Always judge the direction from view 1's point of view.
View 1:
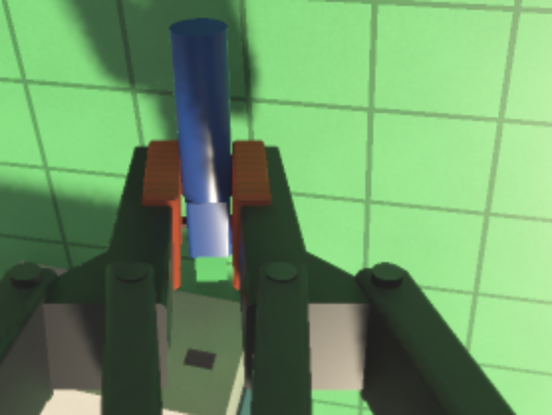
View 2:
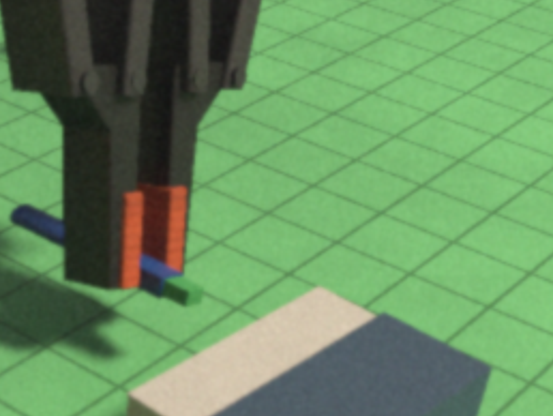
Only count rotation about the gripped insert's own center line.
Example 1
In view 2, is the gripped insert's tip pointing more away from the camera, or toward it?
toward
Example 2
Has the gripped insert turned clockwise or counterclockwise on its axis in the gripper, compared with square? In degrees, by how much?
0 degrees
